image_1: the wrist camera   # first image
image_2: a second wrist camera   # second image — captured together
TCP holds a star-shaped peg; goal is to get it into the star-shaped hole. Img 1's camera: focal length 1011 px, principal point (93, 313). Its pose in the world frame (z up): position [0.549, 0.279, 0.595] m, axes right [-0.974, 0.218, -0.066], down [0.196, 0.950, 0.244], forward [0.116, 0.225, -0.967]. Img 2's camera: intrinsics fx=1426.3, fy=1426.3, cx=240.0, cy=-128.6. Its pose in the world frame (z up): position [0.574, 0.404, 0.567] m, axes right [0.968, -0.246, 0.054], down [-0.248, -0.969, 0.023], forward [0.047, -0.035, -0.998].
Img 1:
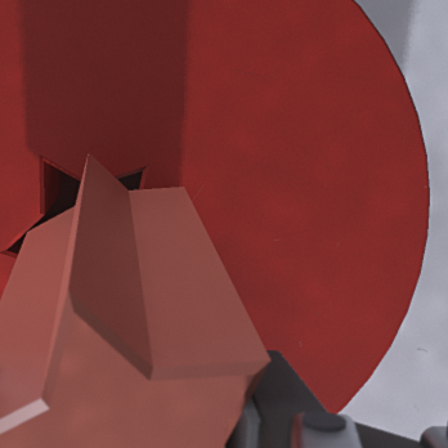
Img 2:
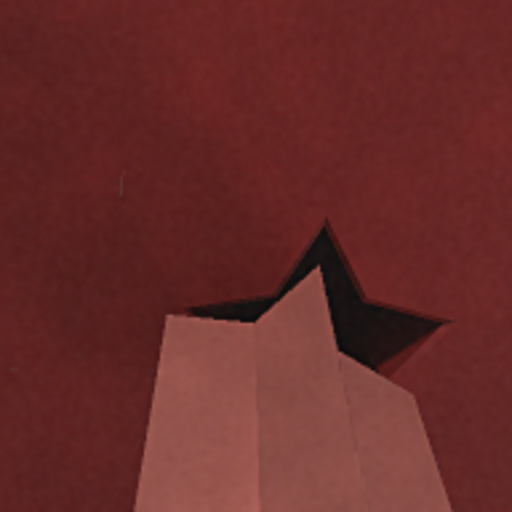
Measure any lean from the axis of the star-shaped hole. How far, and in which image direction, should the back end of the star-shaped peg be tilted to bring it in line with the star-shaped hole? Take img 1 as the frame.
3° to the left

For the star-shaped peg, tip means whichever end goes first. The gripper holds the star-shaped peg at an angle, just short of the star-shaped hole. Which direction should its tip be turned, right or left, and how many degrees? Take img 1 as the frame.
Right, 3 degrees

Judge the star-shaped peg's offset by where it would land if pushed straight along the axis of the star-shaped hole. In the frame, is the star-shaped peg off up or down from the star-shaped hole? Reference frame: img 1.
up

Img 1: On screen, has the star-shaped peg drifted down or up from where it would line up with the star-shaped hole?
Up

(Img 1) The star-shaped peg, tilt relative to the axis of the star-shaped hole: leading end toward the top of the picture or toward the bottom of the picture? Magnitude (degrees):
up, 1 degree

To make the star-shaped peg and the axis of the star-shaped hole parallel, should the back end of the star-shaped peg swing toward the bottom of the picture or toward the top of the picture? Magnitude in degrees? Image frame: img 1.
up, 1 degree

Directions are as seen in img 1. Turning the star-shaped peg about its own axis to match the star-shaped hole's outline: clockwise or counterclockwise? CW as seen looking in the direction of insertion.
counterclockwise

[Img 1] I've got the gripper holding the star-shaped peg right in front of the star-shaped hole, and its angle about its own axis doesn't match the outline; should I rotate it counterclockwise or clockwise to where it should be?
Rotate it 14° counterclockwise.

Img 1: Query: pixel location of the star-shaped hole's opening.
(86, 234)

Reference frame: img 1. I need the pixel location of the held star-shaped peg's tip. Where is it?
(112, 233)

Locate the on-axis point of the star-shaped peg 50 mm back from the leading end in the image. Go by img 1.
(113, 282)

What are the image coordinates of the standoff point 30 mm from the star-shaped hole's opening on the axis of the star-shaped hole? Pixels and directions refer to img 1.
(77, 256)

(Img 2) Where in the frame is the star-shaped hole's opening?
(316, 360)

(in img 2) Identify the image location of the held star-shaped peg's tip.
(276, 391)

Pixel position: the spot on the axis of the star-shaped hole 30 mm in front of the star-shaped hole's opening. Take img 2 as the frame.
(339, 439)

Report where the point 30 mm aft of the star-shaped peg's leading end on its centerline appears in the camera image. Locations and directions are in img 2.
(282, 474)

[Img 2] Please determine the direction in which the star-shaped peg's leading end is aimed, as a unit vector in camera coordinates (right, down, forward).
[0.00, 0.00, 1.00]

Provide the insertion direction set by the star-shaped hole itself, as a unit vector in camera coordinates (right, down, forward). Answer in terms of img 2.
[-0.05, -0.02, 1.00]

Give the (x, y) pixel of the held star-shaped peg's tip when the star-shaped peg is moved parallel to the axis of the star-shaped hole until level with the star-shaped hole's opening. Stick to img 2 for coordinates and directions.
(272, 372)

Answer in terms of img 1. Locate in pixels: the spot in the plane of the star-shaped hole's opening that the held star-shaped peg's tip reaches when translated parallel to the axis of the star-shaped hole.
(114, 228)

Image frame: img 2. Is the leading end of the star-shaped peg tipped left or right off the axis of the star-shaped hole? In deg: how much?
right, 3 degrees
